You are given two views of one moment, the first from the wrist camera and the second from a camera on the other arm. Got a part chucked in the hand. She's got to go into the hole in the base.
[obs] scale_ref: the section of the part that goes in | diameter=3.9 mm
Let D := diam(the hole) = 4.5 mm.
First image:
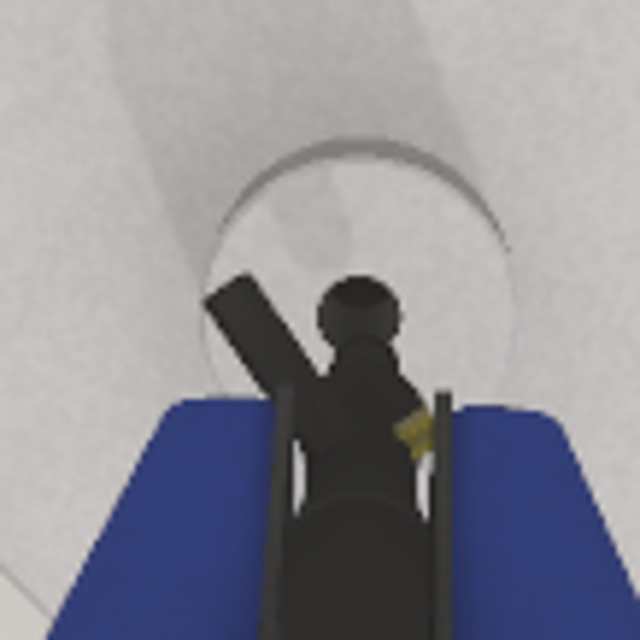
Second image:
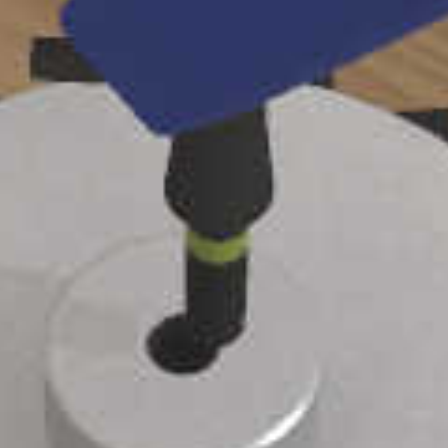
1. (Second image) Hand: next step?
Shift the part 2.0 mm to the left and 1.0 mm further from the camera. Then slide it straight in.
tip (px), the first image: (365, 367)
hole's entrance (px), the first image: (358, 317)
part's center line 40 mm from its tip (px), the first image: (357, 577)
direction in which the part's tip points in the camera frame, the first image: [0.00, -0.10, 1.00]
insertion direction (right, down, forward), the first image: [0.00, -0.10, 1.00]
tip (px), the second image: (214, 323)
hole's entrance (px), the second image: (183, 344)
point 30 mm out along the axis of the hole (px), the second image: (189, 48)
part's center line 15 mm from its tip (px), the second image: (219, 181)
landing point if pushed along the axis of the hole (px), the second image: (213, 357)
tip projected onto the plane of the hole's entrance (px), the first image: (365, 354)
